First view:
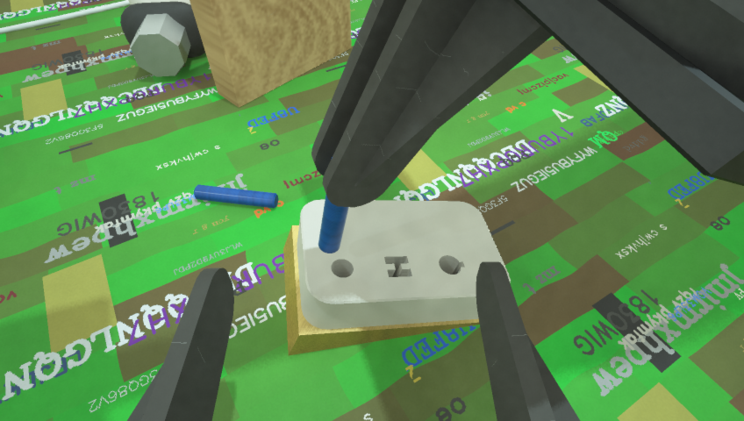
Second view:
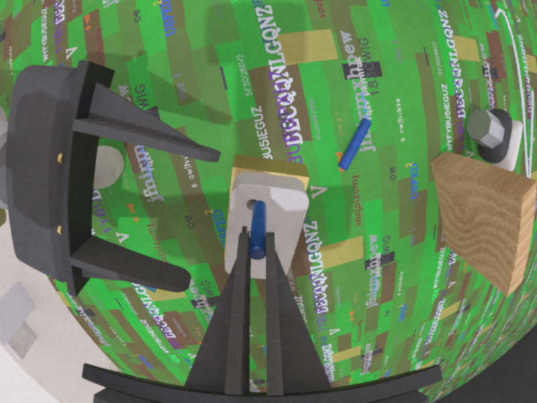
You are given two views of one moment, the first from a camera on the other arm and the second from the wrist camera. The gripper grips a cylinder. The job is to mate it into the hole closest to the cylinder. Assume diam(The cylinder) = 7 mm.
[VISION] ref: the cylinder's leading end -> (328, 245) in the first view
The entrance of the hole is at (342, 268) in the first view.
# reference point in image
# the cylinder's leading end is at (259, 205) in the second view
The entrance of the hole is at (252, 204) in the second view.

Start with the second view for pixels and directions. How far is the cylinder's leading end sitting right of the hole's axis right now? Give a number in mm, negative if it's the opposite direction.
+3.7

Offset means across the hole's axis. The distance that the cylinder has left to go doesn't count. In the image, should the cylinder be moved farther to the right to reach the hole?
No

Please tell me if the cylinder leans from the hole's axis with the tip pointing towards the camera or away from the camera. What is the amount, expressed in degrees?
away, 2°

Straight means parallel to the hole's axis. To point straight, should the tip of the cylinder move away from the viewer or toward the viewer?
toward

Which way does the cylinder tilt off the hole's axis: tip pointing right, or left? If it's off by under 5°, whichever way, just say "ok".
ok

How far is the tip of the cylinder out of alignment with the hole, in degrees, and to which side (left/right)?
2 degrees, right

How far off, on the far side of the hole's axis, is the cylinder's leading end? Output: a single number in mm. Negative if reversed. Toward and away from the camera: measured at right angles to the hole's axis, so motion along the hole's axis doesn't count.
-4.8

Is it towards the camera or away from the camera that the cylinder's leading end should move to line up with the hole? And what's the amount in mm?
away, 4.8 mm
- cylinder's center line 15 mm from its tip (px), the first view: (334, 216)
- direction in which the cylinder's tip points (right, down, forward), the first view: [-0.19, 0.63, 0.75]
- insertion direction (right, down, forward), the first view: [-0.20, 0.66, 0.72]
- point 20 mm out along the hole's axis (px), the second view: (252, 226)
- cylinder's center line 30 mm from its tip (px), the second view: (257, 241)
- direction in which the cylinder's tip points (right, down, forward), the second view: [0.00, -0.48, 0.88]
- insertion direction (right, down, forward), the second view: [-0.05, -0.51, 0.86]
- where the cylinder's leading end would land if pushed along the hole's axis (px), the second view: (259, 197)
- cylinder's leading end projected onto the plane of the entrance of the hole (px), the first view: (325, 261)
